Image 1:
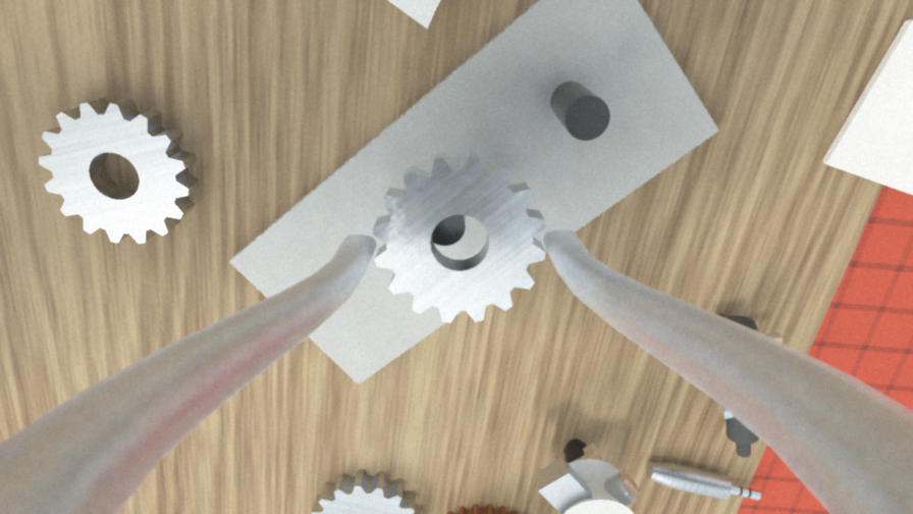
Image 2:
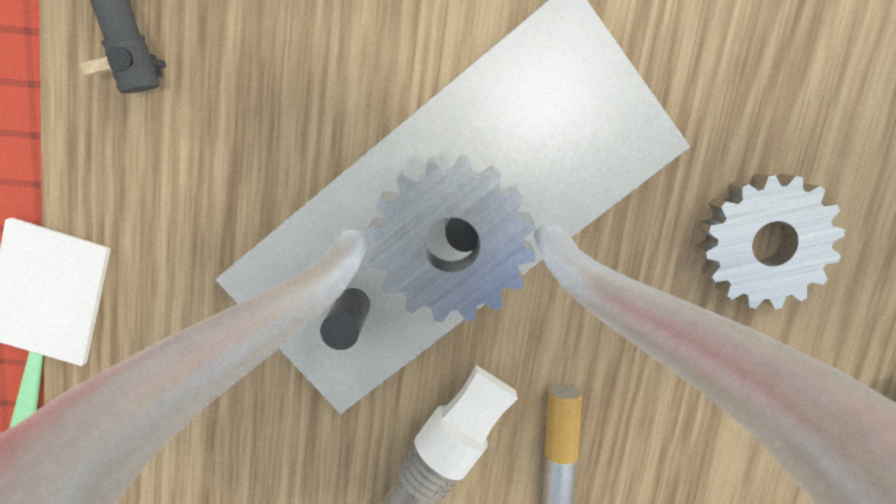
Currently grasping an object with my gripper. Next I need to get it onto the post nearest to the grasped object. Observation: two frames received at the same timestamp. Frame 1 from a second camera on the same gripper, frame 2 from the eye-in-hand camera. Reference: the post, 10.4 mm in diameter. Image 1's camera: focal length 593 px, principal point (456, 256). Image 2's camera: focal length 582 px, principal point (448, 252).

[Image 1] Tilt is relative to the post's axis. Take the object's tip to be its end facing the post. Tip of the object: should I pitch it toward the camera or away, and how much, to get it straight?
Toward, 5.7°
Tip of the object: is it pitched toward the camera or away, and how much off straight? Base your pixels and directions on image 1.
Away, 5.7°
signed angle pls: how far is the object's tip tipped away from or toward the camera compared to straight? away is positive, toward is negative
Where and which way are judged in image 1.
+5.7°
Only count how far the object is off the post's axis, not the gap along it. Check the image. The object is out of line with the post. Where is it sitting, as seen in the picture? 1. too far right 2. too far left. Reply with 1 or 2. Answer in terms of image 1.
1
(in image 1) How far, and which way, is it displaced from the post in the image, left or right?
3.7 mm right
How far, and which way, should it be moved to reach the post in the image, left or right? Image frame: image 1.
3.7 mm left
